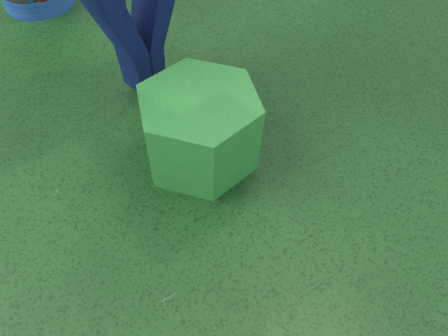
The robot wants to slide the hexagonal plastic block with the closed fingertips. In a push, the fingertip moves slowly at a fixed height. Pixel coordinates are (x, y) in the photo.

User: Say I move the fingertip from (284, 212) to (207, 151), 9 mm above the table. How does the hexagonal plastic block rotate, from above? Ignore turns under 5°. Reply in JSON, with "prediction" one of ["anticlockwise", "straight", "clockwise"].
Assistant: {"prediction": "straight"}

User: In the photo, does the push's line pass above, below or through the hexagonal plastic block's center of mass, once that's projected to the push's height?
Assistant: Through it

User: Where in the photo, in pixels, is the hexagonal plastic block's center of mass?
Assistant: (199, 128)

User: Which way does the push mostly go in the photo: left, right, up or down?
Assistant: left
